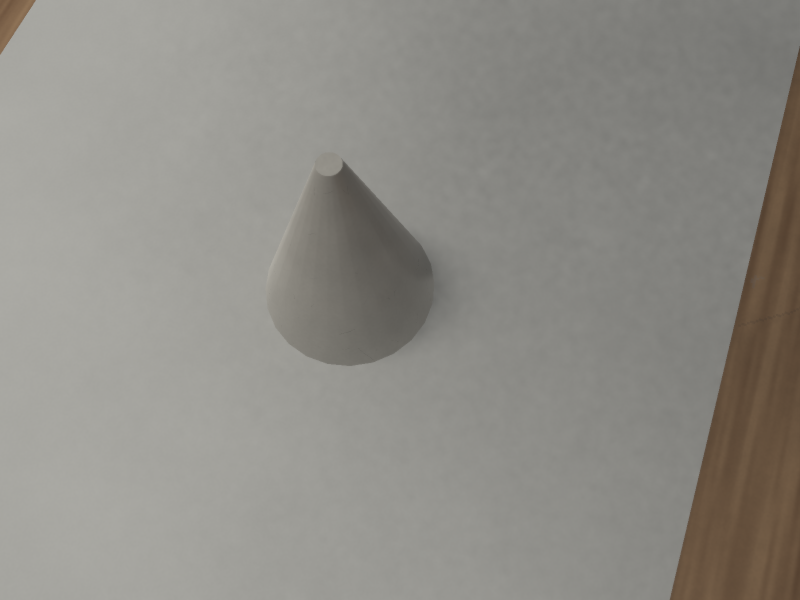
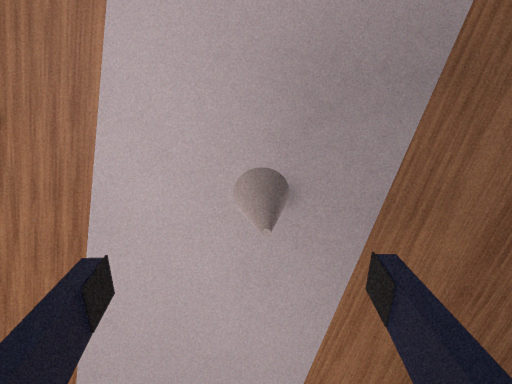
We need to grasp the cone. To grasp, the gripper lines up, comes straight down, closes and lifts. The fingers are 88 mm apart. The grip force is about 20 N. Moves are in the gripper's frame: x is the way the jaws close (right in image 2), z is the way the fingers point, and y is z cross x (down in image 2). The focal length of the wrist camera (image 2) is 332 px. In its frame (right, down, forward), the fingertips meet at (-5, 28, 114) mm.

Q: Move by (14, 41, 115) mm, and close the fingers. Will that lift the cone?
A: Yes.
